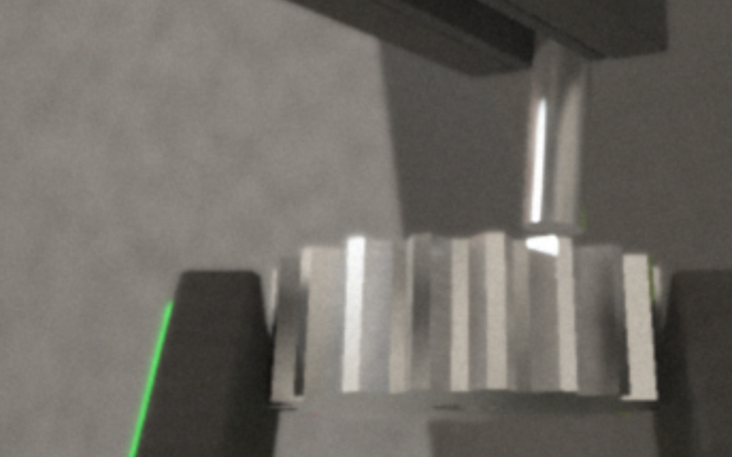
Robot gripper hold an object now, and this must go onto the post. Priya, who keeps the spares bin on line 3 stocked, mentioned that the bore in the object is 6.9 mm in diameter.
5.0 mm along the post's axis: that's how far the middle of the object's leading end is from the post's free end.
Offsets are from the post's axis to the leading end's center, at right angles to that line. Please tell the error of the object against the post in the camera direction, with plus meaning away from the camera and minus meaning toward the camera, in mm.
+1.8 mm
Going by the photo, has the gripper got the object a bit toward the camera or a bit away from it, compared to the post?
A bit away from the camera, 1.8 mm.
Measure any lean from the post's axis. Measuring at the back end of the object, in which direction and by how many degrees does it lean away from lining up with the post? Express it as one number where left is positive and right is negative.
-5°
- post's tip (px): (553, 228)
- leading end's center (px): (466, 272)
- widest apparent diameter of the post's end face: 63 px
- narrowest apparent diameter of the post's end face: 14 px
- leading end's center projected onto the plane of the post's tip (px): (470, 224)
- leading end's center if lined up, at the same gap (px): (550, 276)
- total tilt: 5°
